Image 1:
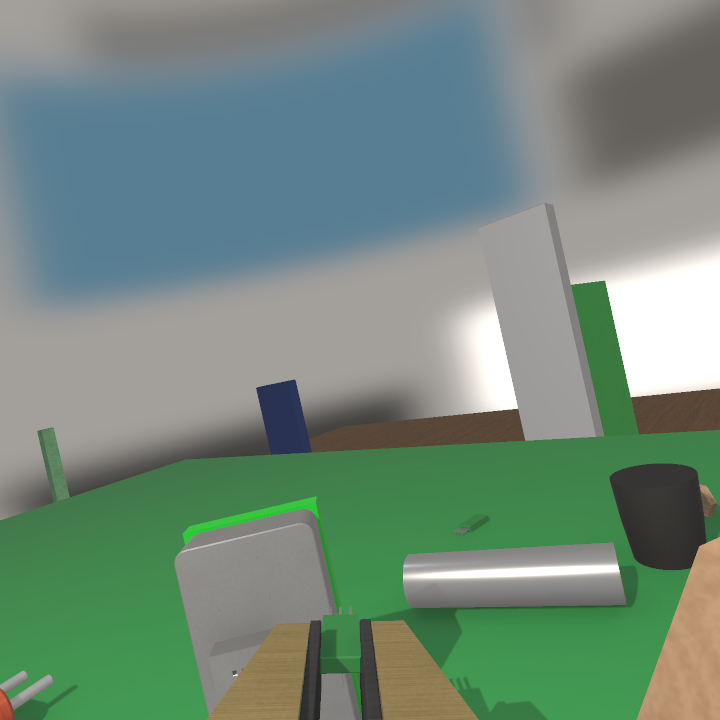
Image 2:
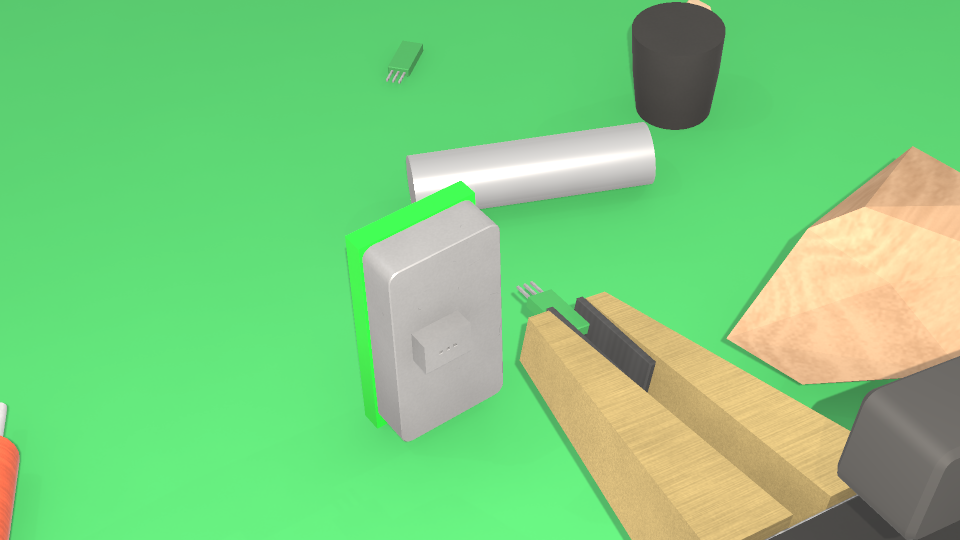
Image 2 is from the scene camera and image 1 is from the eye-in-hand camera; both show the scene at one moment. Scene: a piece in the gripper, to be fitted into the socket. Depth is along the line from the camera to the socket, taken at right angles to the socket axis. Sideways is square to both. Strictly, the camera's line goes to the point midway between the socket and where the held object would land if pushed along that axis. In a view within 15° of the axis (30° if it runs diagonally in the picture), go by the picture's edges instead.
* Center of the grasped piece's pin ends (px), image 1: [340, 608]
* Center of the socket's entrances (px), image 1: [244, 670]
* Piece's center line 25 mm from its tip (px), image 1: [340, 665]
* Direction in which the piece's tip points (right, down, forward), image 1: [-0.04, 0.01, 1.00]
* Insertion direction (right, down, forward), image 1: [-0.04, 0.00, 1.00]
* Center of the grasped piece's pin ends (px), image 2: [524, 284]
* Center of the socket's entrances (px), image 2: [448, 348]
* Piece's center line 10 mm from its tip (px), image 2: [545, 303]
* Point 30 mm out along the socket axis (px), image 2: [509, 410]
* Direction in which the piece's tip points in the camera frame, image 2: [-0.58, -0.54, 0.60]
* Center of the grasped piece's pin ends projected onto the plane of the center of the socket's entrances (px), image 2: [524, 284]
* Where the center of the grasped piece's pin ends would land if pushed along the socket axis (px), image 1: [340, 607]
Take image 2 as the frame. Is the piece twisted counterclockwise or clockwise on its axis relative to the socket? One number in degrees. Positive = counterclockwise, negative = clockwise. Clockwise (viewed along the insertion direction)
-12
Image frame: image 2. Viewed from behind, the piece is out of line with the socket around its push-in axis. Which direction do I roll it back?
Counterclockwise
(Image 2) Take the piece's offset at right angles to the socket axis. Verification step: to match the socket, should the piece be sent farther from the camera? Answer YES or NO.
NO
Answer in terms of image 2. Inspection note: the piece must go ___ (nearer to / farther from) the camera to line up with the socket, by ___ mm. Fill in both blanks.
Nearer to, 4.9 mm
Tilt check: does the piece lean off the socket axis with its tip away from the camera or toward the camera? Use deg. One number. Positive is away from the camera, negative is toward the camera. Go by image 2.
0
